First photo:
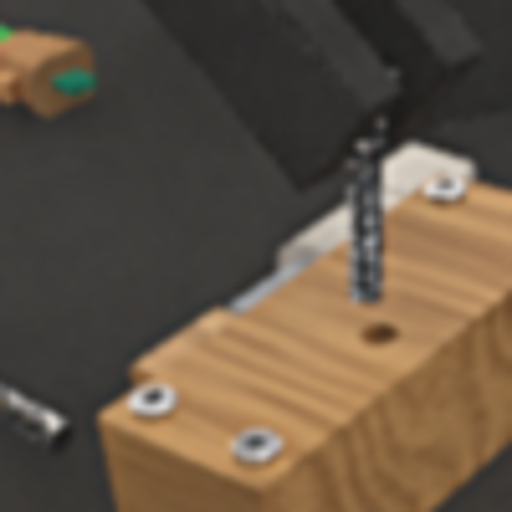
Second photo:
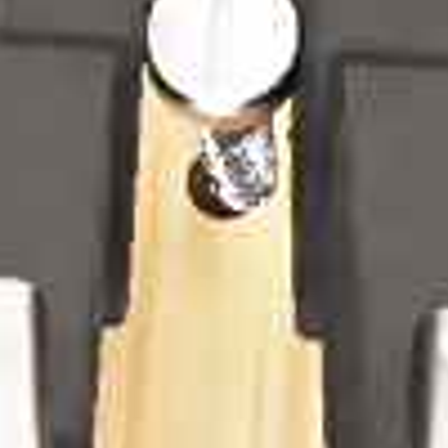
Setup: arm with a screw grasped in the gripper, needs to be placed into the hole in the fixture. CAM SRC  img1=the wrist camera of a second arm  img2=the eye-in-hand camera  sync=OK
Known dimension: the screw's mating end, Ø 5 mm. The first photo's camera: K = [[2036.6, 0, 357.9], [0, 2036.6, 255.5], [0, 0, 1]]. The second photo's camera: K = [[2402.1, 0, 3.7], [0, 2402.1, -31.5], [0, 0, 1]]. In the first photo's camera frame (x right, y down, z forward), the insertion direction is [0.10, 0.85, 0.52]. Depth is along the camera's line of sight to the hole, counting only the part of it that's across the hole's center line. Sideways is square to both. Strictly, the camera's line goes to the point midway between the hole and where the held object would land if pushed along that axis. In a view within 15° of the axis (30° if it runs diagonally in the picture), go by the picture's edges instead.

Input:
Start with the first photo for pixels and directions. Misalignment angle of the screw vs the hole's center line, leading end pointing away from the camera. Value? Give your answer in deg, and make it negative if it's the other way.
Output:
-9
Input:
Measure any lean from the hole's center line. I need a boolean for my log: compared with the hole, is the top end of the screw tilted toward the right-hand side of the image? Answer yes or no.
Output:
yes
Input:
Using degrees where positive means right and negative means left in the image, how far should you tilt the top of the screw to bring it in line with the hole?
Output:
-6°
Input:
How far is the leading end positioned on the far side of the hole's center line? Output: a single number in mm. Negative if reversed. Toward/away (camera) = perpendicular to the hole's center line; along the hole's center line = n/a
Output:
0.2
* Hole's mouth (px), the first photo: (379, 334)
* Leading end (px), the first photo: (366, 298)
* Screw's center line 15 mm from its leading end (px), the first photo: (366, 198)
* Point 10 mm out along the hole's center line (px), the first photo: (372, 275)
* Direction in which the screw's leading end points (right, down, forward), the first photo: [0.00, 0.92, 0.38]
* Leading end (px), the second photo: (245, 176)
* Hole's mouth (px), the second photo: (223, 183)
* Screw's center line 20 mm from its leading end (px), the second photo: (232, 99)
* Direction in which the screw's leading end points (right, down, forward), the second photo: [0.13, 0.32, 0.94]
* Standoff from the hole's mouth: 6.2 mm
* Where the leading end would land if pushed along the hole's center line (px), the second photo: (232, 198)
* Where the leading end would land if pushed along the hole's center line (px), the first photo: (370, 335)
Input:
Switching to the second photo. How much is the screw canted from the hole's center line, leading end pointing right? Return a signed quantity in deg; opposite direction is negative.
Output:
9
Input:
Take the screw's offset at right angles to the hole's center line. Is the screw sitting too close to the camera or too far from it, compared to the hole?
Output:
Too close
